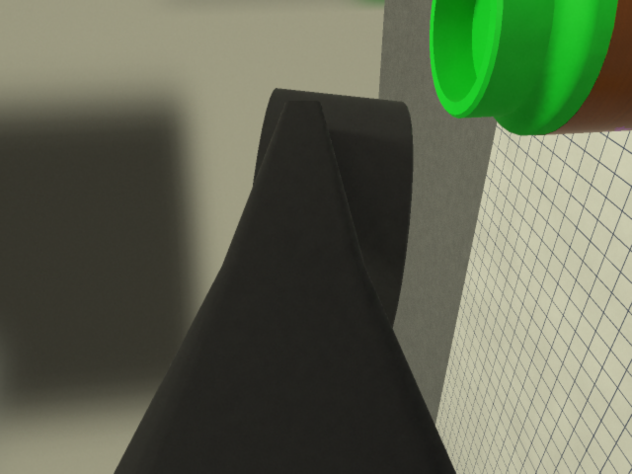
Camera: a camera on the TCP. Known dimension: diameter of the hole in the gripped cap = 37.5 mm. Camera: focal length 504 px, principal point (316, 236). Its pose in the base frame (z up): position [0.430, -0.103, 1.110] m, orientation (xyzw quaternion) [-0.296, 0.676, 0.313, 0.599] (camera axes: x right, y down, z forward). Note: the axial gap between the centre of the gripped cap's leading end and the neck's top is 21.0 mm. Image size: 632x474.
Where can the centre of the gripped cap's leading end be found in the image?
(385, 234)
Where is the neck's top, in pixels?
(457, 24)
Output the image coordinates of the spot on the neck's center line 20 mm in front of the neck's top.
(357, 28)
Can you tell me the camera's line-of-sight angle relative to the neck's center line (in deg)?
69°
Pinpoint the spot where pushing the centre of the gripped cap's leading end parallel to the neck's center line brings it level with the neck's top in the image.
(508, 225)
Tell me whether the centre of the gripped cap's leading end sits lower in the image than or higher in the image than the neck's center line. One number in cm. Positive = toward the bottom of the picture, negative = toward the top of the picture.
3.59
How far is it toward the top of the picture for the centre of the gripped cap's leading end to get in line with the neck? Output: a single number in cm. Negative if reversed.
3.59
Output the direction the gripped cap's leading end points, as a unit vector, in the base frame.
[-0.19, 0.04, -0.98]
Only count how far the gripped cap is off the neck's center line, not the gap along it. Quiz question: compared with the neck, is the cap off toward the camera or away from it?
Toward it
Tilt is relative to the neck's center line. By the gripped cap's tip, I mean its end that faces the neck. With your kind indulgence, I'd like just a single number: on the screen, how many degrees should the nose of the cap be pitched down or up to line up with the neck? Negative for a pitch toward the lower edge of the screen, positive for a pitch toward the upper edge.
+9°
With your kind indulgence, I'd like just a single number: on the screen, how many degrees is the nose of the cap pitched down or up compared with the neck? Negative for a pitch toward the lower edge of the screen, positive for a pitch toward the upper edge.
-9°
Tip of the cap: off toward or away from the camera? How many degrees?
Toward, 7°
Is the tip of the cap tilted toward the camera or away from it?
toward
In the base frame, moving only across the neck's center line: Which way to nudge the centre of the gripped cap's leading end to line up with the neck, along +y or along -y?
-y
